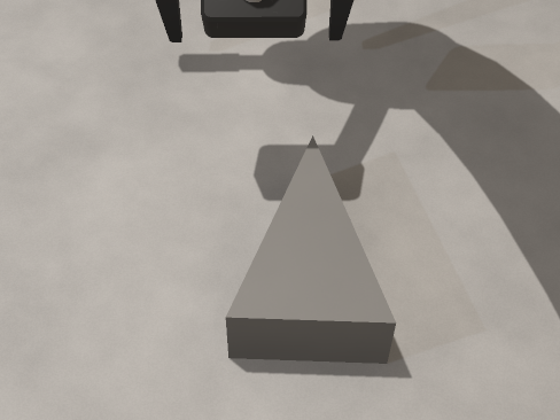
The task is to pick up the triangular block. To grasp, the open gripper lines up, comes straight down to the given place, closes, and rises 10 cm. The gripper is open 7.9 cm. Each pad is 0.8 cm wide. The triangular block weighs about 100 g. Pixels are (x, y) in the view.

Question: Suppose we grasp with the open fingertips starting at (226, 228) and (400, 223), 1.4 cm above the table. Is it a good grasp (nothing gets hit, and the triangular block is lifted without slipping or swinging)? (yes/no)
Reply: yes
